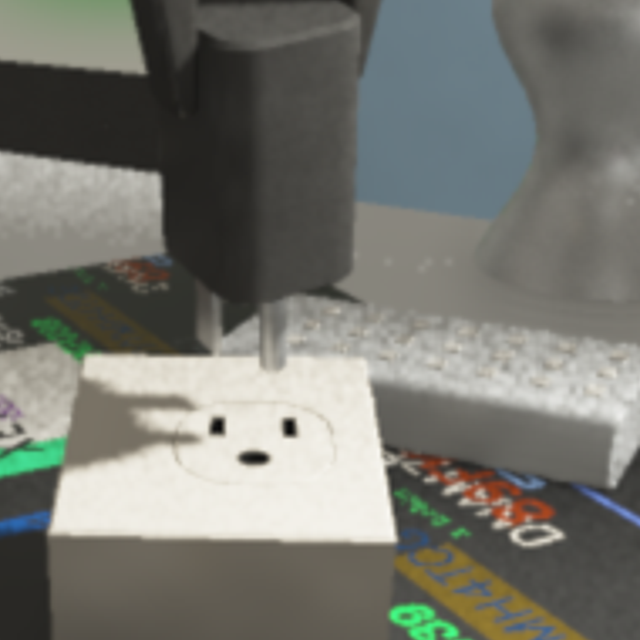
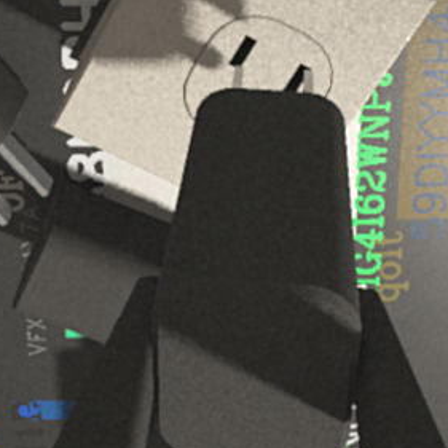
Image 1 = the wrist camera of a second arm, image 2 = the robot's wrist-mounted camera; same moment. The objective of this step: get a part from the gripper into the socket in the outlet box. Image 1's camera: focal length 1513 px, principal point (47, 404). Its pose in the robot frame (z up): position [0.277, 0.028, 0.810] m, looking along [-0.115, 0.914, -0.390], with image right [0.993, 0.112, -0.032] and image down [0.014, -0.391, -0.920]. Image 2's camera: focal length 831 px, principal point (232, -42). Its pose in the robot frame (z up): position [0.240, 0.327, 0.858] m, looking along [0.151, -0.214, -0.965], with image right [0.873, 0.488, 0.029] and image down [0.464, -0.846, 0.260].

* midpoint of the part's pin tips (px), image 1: (256, 351)
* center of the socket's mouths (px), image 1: (253, 441)
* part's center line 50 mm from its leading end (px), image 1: (254, 73)
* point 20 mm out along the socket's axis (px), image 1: (256, 337)
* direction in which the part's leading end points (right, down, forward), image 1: [0.08, 0.84, 0.53]
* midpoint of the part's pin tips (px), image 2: (271, 105)
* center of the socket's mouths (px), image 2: (257, 85)
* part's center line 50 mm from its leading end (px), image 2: (257, 314)
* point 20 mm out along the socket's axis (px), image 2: (258, 138)
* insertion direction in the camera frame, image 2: [0.01, -0.33, 0.94]
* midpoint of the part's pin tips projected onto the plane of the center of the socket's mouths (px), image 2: (269, 68)
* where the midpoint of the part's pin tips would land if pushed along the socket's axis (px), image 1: (254, 428)
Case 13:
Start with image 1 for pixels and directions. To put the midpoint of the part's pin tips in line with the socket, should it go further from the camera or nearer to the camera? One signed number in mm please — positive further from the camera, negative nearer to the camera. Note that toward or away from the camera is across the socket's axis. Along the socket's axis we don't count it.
-4.7
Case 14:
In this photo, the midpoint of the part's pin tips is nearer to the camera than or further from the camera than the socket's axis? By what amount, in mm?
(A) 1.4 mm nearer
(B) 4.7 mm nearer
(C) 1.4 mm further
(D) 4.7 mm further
D
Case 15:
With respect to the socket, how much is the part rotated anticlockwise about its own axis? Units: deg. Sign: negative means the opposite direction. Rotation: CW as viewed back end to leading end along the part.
28
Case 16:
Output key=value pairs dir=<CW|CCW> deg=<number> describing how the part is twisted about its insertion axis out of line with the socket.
dir=CCW deg=28
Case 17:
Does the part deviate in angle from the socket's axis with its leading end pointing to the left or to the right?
right
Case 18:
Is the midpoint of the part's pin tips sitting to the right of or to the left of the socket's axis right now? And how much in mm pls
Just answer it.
right, 0.1 mm
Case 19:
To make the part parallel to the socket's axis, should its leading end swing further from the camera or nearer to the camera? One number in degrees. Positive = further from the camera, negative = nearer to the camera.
-5
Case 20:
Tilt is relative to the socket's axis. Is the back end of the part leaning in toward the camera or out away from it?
toward
